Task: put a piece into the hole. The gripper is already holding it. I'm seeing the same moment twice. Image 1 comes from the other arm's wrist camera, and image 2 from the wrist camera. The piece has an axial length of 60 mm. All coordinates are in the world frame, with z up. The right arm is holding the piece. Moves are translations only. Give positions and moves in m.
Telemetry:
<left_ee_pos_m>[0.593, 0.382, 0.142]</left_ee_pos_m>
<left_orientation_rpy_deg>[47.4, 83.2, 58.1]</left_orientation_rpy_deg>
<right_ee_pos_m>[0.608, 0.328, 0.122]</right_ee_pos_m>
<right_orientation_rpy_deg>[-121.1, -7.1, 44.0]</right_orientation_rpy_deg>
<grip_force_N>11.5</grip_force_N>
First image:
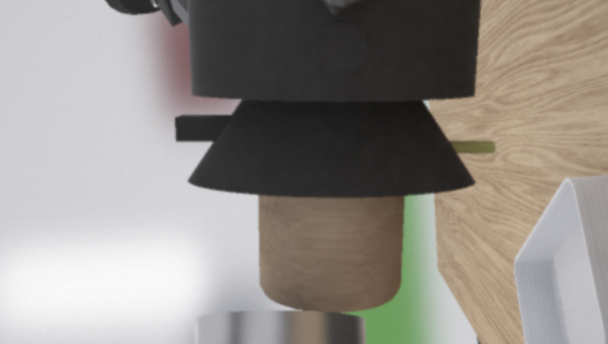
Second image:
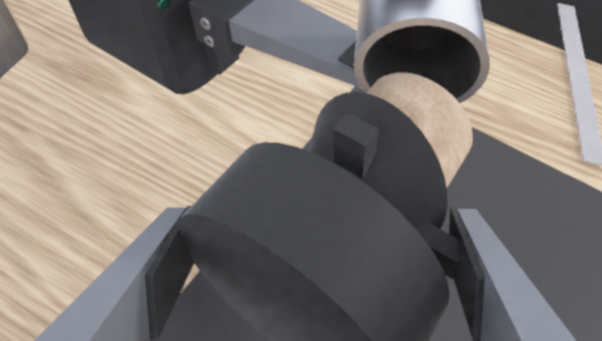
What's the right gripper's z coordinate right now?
0.122 m
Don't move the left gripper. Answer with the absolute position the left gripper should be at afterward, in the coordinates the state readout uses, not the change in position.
[0.593, 0.382, 0.142]
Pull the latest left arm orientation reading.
[47.4, 83.2, 58.1]
